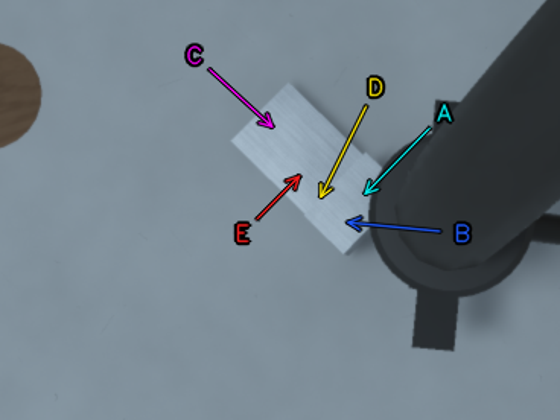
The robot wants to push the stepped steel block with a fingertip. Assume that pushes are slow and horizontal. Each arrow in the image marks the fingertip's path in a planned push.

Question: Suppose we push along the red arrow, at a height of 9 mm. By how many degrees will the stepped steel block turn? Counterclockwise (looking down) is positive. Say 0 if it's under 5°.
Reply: -23
